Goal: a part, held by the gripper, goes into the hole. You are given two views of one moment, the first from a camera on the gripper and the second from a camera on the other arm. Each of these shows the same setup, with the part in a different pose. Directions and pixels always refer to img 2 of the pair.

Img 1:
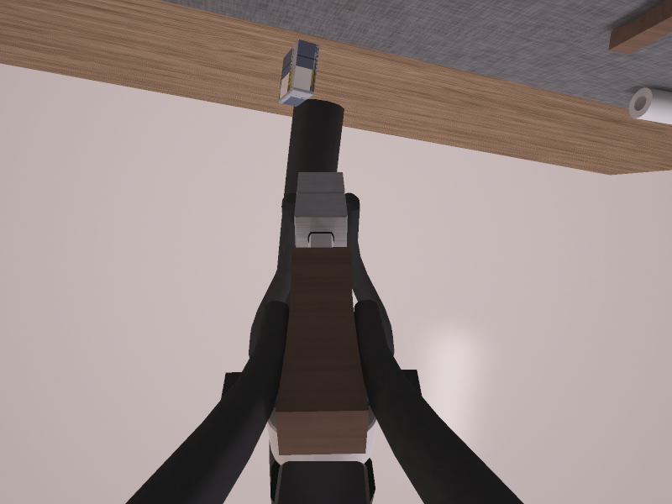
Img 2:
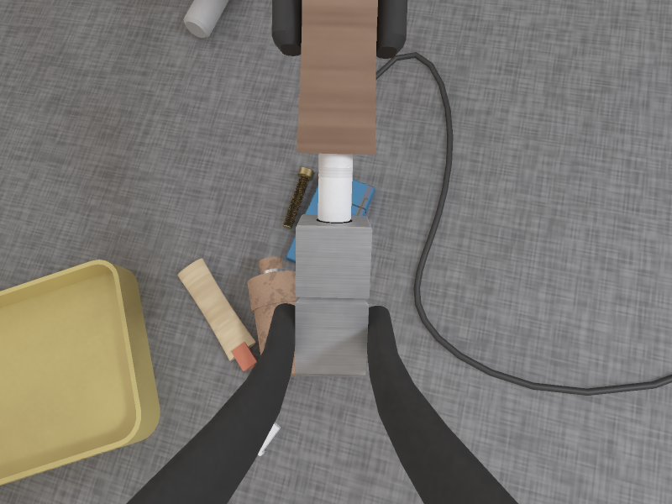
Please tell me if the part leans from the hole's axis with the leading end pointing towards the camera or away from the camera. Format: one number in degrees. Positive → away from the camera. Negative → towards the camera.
0

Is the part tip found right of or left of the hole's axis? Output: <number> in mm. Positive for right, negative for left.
0.0

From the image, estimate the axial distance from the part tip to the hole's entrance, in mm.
0.1 mm

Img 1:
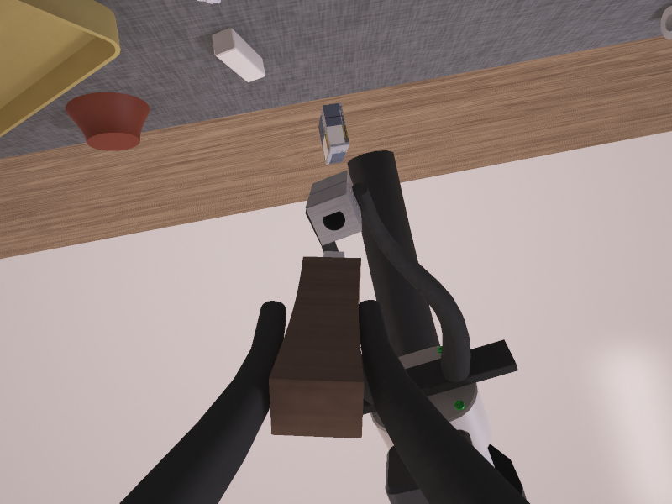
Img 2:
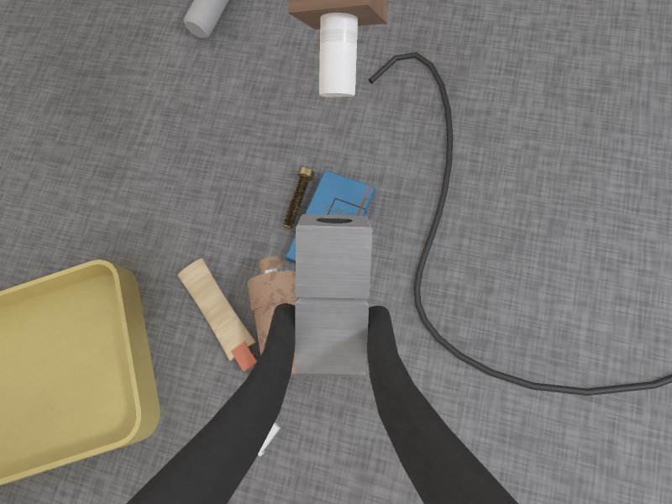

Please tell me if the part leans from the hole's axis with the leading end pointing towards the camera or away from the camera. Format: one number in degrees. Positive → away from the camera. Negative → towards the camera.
-2

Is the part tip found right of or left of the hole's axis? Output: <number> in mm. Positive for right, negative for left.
-0.1

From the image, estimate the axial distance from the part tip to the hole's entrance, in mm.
25.3 mm
